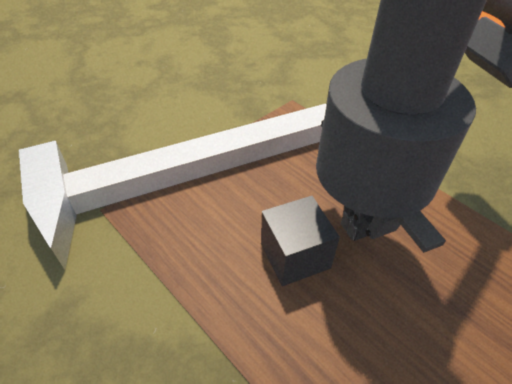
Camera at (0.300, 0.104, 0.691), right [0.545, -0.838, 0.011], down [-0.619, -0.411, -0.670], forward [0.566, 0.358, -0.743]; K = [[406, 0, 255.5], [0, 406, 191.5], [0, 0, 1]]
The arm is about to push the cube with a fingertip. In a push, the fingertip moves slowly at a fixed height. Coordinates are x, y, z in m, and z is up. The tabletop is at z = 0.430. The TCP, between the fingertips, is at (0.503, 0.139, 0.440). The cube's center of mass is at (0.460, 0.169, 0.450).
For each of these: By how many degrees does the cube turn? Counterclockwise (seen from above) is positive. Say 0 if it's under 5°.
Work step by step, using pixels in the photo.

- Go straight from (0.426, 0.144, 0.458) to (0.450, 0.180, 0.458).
Center of mass: (297, 240)
Path: (306, 288) to (278, 236)
Looking along the push, its line passes 0.014 m left of the center of mass.
Pushing on the left turns it clockwise.
Answer: -37
